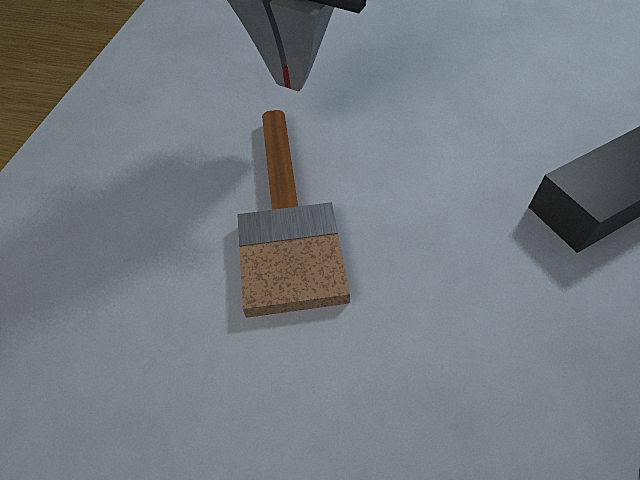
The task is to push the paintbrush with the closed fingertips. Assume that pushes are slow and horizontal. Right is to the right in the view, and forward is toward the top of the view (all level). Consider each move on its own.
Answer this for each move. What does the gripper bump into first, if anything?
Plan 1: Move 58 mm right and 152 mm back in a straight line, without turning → Nothing
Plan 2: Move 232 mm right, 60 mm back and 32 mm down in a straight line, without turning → The block
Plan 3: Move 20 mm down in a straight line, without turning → Nothing
